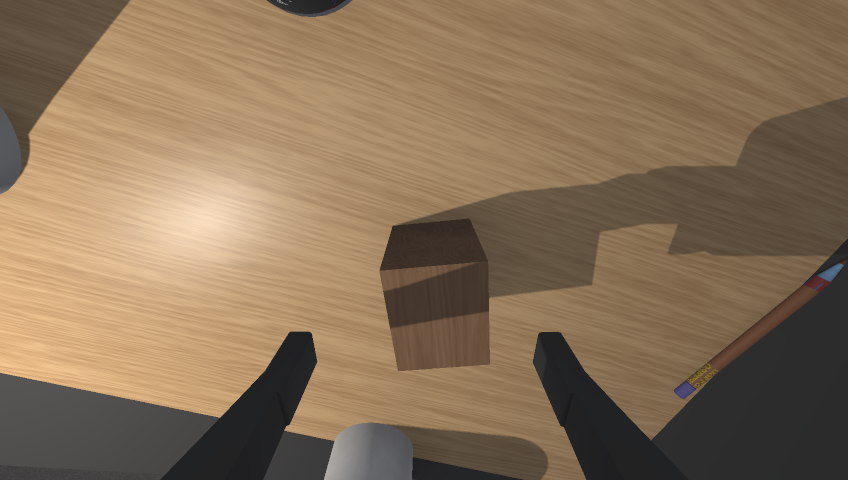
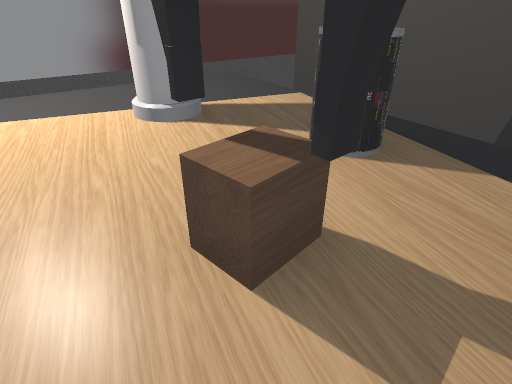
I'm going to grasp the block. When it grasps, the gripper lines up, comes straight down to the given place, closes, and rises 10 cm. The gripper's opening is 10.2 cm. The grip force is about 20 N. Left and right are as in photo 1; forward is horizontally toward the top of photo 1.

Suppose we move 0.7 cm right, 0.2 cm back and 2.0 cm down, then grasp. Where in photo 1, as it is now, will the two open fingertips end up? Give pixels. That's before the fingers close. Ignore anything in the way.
(341, 322) and (533, 323)

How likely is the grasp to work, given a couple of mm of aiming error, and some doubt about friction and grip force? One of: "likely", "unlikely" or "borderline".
likely
